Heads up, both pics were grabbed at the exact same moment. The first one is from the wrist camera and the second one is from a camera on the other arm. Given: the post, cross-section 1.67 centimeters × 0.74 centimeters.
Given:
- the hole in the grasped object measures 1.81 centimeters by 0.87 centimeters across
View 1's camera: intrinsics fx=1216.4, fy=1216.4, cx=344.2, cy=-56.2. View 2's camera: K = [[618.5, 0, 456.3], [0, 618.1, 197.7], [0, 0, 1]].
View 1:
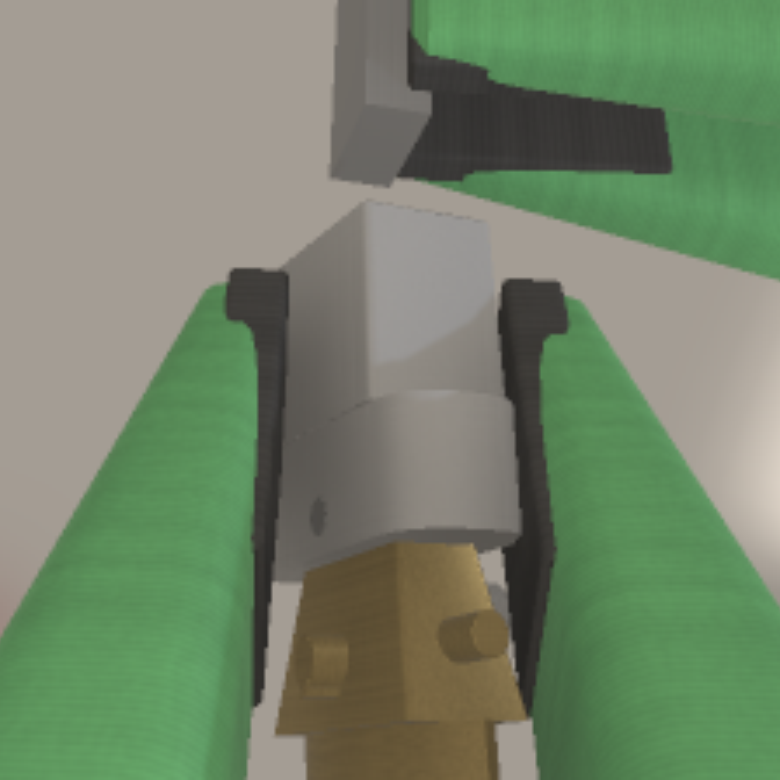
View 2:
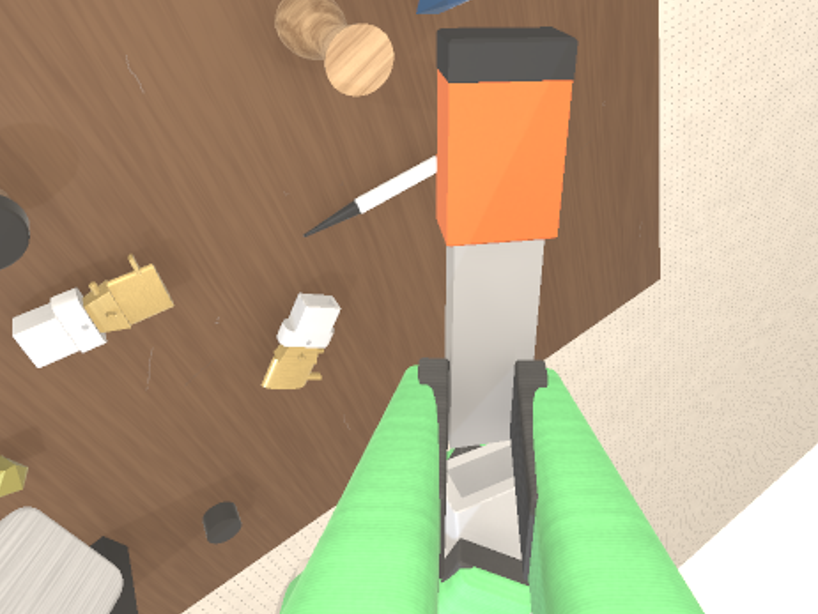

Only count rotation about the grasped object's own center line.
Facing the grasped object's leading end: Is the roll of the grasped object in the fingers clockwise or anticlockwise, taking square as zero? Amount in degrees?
25° anticlockwise
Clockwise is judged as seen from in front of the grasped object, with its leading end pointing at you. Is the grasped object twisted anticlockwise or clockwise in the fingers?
Anticlockwise
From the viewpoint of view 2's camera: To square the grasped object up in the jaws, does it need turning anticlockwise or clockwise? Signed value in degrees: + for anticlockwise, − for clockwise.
-25
